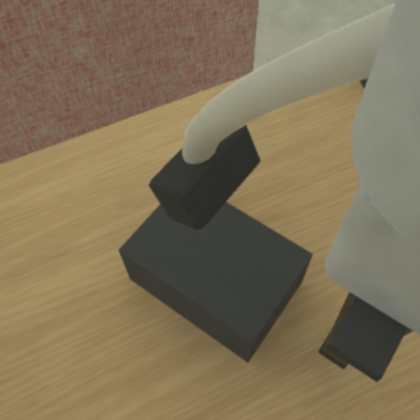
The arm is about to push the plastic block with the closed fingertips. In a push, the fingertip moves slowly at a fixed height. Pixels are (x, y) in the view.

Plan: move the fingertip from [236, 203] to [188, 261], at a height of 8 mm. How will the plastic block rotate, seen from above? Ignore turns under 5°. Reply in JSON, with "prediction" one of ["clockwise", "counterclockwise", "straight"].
{"prediction": "counterclockwise"}
